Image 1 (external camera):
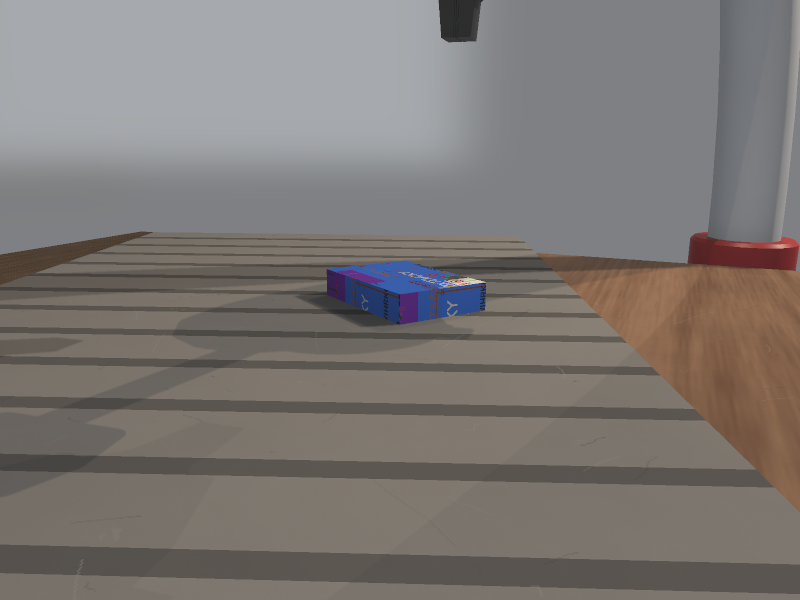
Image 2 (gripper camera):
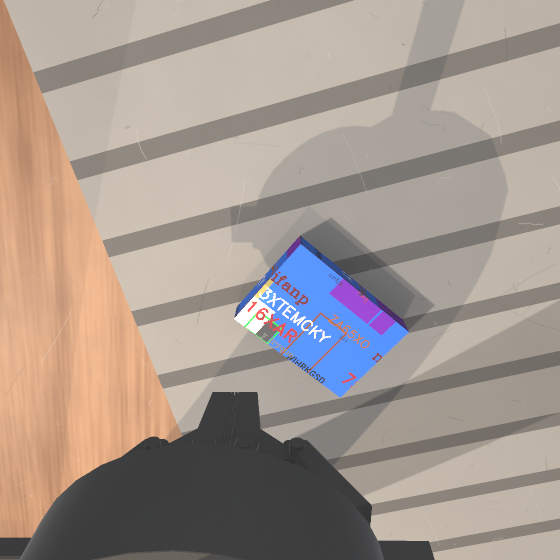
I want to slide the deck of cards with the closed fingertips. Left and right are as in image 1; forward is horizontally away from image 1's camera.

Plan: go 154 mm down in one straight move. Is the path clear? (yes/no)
no
